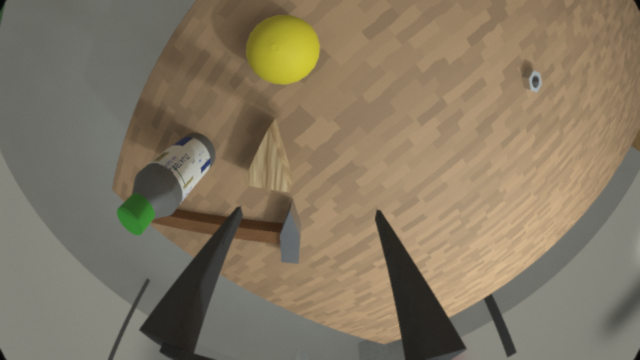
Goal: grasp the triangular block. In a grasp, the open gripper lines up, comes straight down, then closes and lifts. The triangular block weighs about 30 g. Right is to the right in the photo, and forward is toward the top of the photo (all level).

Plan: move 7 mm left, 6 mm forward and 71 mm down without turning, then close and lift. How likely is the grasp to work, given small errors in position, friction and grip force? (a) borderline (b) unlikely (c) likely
b
